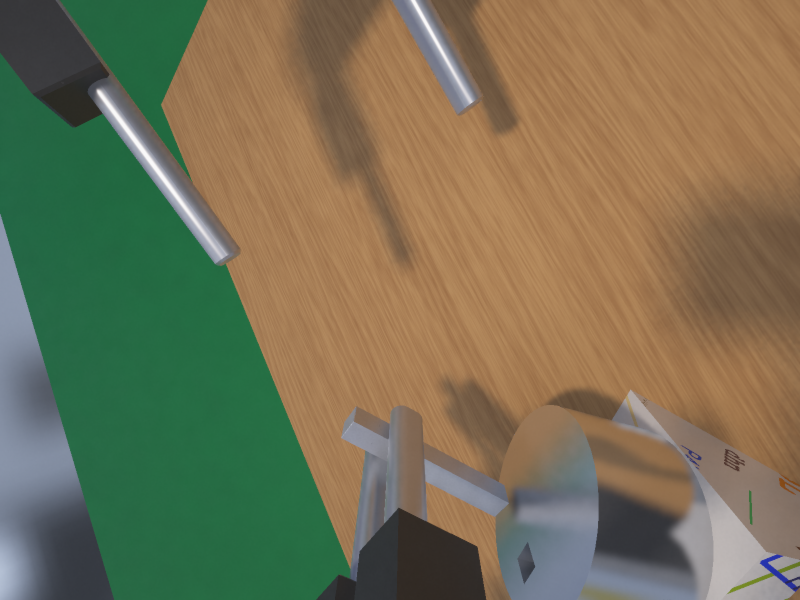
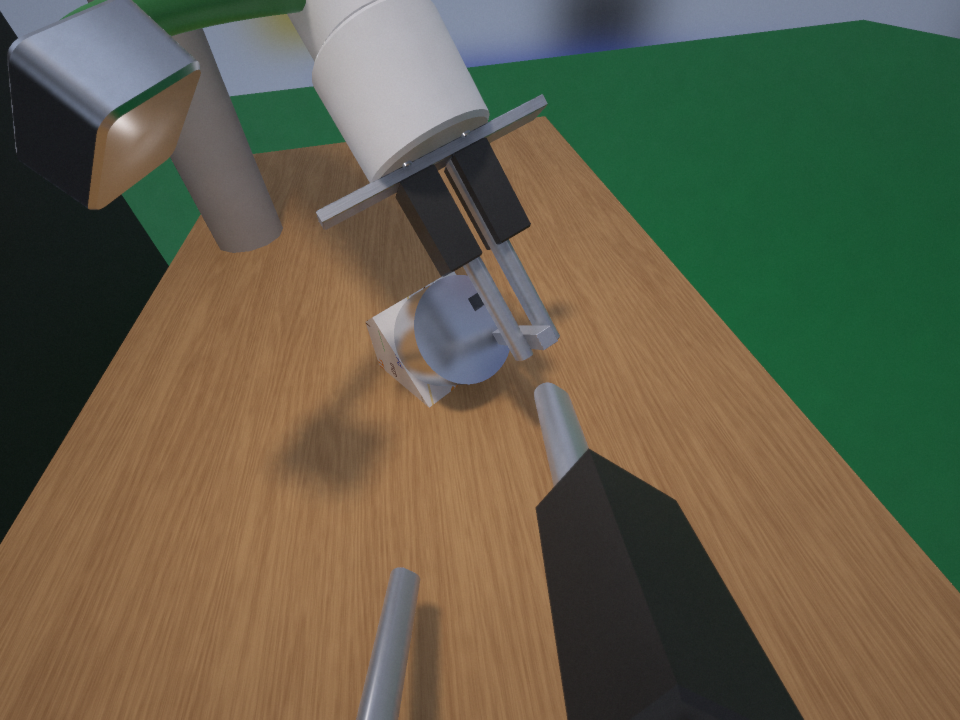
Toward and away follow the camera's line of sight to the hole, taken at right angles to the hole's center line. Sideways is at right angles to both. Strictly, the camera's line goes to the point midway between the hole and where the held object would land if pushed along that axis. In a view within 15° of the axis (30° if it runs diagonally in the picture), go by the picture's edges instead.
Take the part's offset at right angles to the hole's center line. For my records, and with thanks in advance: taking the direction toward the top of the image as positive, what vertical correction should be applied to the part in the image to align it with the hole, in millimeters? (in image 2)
+26.3 mm
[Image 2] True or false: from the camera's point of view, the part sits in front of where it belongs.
False
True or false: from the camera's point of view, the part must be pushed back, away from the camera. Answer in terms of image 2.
False
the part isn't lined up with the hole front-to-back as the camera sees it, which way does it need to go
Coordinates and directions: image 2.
forward, toward the camera
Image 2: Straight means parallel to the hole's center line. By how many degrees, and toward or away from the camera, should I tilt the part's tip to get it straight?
15 degrees, toward the camera.
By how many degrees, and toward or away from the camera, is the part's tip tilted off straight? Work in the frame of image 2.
15 degrees, away from the camera.
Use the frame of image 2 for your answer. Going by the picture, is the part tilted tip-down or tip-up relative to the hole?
tip-up
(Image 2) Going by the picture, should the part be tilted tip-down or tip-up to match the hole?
tip-down
